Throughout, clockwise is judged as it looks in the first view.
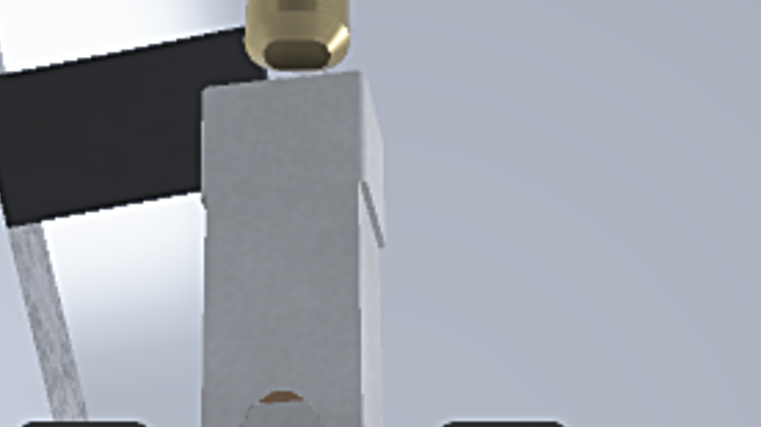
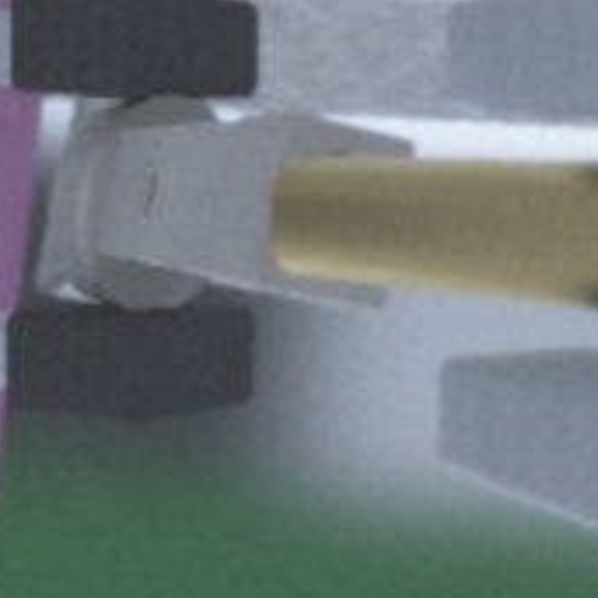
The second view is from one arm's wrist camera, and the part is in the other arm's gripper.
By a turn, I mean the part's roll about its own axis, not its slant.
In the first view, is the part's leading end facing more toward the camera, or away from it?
Away

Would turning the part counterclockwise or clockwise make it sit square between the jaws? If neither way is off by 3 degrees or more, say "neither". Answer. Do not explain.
Clockwise
